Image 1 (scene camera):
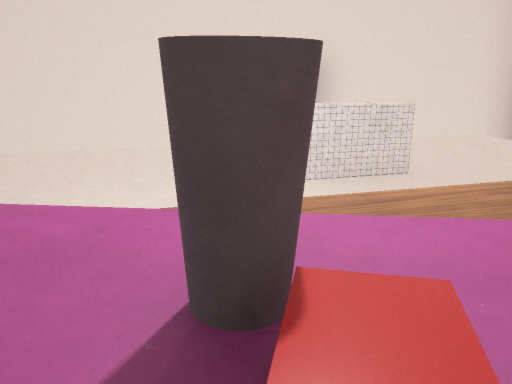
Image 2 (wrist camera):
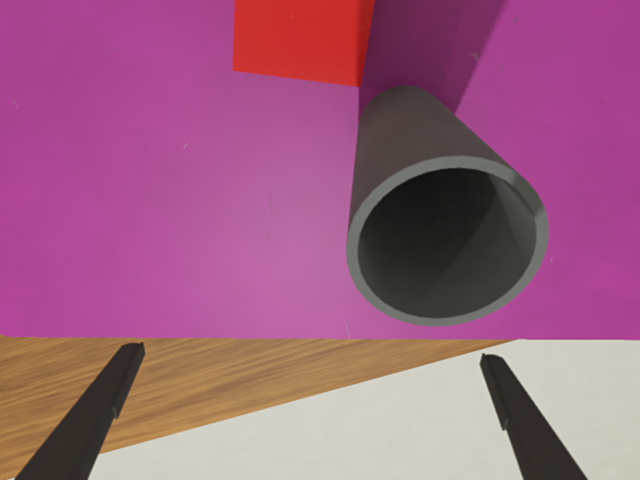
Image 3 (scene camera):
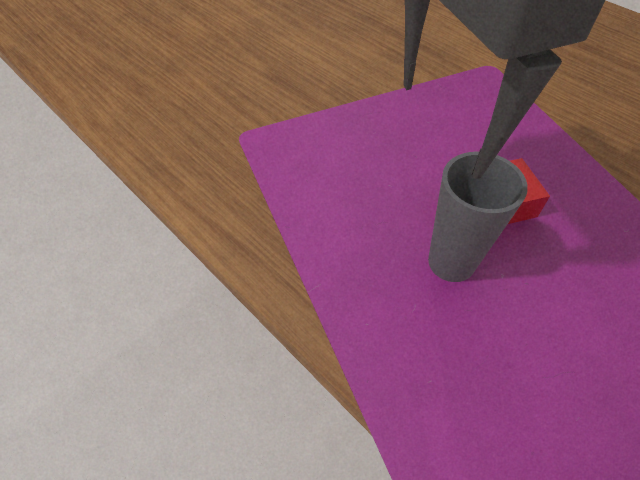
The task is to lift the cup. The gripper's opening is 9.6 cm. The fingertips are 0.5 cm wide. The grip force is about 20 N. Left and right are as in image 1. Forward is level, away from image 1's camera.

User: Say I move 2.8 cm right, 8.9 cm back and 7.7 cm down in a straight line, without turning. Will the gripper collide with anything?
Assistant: Yes
